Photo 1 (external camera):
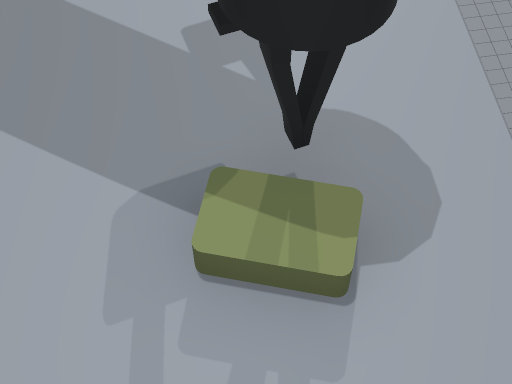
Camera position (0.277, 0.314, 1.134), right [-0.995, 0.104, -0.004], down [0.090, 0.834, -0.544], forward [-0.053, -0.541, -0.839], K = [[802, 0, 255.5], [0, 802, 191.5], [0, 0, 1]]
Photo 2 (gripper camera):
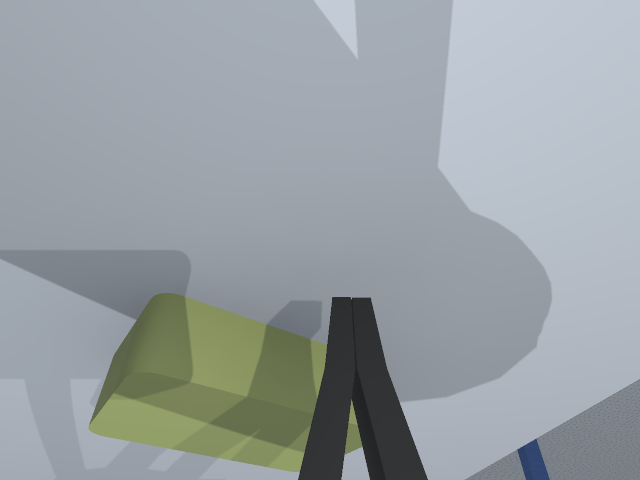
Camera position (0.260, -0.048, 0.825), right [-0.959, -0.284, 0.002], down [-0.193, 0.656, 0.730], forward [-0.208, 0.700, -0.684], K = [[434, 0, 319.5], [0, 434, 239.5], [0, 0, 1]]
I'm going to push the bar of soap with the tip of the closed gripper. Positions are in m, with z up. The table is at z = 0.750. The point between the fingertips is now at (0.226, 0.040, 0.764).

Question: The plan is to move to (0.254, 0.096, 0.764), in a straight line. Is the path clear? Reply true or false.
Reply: false
